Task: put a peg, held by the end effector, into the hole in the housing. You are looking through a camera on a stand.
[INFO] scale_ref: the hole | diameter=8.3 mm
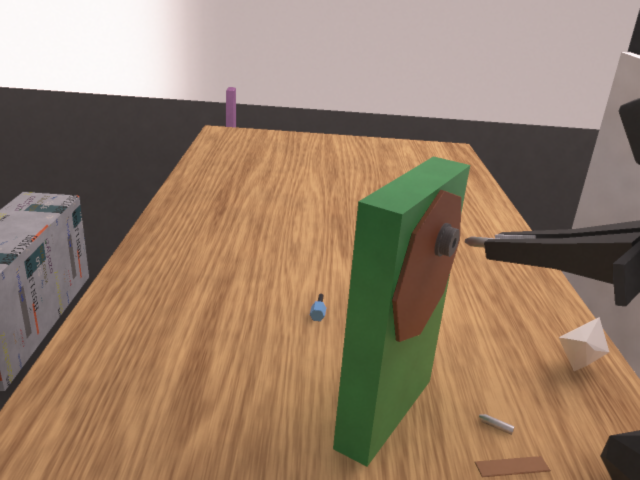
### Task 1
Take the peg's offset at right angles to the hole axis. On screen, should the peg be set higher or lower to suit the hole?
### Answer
lower

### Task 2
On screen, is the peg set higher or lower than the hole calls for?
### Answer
higher

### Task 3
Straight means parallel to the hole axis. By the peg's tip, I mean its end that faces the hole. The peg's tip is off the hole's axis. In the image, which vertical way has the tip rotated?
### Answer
Down

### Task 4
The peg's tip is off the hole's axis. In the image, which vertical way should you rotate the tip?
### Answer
Up

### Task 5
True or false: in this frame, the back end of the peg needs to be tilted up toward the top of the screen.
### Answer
False
